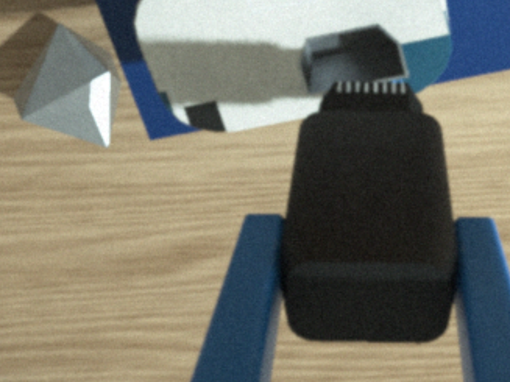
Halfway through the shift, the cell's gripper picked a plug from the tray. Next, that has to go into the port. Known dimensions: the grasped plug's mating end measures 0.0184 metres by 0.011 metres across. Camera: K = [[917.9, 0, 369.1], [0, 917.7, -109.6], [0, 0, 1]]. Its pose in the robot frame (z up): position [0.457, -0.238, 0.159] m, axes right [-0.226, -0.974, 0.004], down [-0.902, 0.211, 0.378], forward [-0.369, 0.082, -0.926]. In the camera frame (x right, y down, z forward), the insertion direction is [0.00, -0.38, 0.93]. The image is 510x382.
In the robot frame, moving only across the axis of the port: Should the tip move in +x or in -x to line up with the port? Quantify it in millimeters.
+x, 2.9 mm
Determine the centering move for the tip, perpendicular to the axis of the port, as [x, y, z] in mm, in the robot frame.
[2.9, 3.4, 0.0]
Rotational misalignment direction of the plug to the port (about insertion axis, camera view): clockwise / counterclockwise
clockwise
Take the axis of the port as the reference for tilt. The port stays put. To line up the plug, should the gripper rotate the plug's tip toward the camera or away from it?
Rotate the tip 6° toward the camera.
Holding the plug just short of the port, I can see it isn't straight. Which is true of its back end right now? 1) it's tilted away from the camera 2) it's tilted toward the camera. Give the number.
2
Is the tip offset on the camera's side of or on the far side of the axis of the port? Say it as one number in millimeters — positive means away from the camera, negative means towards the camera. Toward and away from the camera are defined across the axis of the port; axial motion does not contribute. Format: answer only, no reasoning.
2.0
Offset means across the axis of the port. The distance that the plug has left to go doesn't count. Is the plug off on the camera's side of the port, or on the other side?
the other side
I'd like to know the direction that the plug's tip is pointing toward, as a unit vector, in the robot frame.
[-0.11, 0.01, -0.99]
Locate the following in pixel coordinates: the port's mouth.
[349, 59]
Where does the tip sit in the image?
[370, 109]
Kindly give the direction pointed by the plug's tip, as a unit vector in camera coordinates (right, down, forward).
[0.01, -0.28, 0.96]
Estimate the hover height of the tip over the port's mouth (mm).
13.0 mm
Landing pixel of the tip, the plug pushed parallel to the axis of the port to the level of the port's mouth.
[370, 68]
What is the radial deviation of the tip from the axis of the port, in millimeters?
4.4 mm
